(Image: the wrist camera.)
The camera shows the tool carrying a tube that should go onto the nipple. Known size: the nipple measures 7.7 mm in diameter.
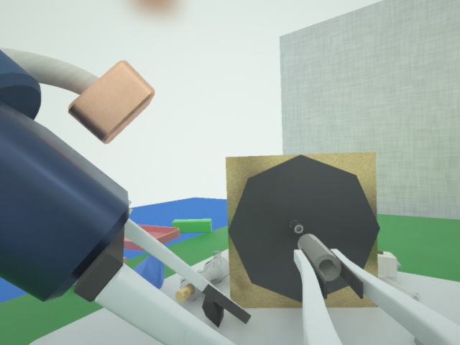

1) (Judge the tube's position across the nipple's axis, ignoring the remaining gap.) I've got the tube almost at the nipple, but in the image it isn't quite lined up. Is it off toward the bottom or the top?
bottom
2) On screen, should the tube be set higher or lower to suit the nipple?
higher
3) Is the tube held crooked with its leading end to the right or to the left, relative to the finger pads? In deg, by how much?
0 degrees
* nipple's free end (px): (298, 229)
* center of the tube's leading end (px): (308, 244)
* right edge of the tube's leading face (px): (319, 244)
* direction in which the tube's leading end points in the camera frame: [0.06, -0.03, 1.00]
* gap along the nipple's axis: 27.5 mm
